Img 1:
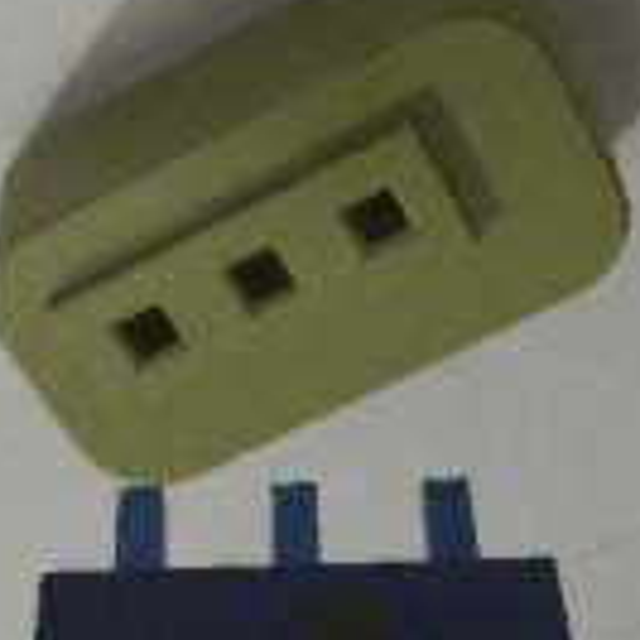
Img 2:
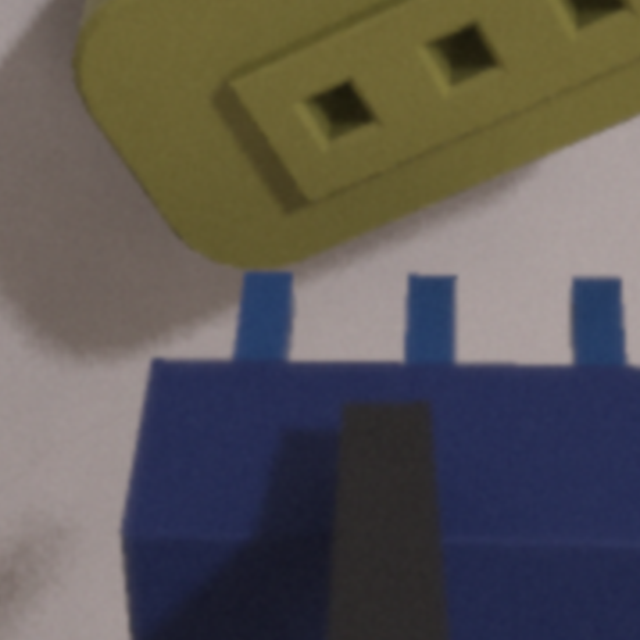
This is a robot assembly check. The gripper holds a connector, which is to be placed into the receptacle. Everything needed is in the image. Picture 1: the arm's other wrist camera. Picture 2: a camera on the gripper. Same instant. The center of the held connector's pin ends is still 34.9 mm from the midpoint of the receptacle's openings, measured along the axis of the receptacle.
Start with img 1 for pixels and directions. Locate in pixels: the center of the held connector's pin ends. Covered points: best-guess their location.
(293, 501)

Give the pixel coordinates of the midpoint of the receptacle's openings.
(262, 279)

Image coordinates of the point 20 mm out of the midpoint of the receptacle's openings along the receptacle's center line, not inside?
(264, 394)

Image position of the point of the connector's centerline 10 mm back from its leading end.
(297, 576)

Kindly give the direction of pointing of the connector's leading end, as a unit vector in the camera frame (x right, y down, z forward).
[-0.04, -0.60, 0.80]

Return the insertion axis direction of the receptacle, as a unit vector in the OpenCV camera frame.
[-0.03, -0.59, 0.81]

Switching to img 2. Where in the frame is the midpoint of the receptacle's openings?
(461, 60)

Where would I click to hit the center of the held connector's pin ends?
(432, 294)

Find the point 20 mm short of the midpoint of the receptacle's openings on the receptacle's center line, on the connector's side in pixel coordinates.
(461, 191)

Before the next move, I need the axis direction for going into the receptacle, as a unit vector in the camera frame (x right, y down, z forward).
[0.03, -0.62, 0.79]

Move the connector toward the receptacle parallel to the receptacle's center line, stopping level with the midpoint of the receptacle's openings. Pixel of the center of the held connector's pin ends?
(436, 52)

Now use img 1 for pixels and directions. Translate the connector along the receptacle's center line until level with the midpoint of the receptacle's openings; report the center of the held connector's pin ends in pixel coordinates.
(286, 286)

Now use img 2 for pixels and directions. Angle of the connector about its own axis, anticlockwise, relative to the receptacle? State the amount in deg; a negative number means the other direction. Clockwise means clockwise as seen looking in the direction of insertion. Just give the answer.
-28.1

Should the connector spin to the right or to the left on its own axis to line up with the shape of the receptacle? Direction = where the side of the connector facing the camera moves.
left

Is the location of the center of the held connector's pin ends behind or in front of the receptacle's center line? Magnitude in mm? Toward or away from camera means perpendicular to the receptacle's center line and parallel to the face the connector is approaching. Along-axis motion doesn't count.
in front, 0.8 mm

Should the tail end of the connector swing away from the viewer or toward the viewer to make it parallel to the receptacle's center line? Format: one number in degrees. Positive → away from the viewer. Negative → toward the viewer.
0.9

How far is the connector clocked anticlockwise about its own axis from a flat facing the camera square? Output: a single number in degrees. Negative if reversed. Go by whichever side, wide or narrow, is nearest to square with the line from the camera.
1.3

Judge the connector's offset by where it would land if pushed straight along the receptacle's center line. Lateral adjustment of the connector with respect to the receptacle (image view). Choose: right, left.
Right

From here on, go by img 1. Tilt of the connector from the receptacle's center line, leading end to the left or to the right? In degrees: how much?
left, 0.5 deg

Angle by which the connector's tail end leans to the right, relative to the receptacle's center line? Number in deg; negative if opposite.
0.5
